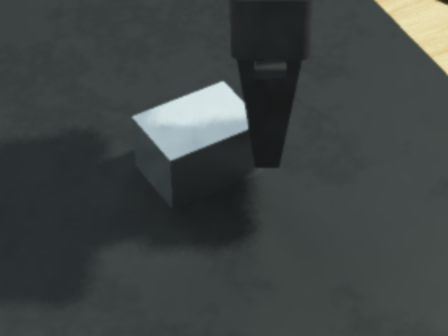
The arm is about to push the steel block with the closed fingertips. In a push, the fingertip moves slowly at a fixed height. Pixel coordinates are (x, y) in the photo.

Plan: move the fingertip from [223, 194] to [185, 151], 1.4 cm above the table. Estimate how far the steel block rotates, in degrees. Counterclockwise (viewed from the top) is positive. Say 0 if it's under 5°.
-36
